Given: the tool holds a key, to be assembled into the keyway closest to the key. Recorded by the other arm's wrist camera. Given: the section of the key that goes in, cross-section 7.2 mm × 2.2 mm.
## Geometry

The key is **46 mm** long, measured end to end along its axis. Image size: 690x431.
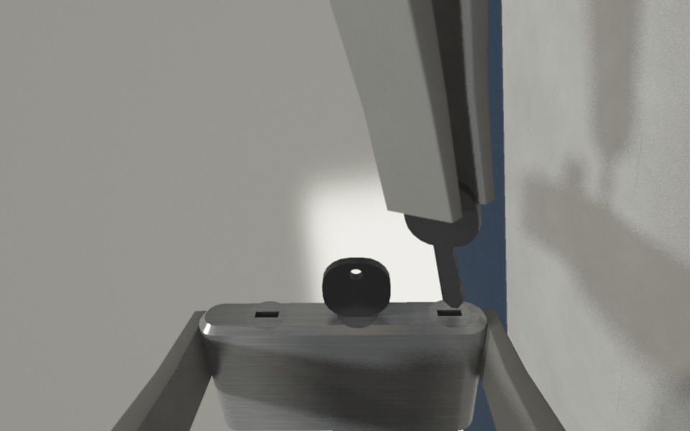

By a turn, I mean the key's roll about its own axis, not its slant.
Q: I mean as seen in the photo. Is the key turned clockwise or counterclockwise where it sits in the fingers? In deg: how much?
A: counterclockwise, 24°

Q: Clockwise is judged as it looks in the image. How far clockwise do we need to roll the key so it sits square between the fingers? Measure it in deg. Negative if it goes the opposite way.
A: 24
